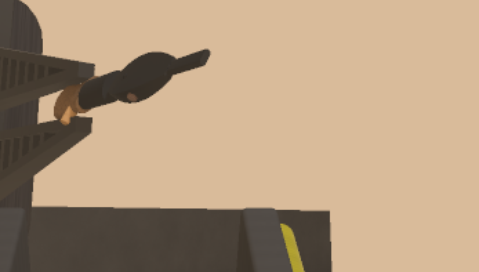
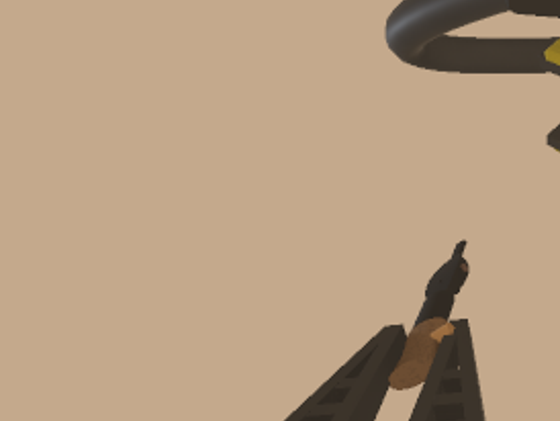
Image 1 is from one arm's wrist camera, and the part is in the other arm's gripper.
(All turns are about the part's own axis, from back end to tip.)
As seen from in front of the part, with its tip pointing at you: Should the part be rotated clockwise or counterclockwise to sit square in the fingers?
Counterclockwise
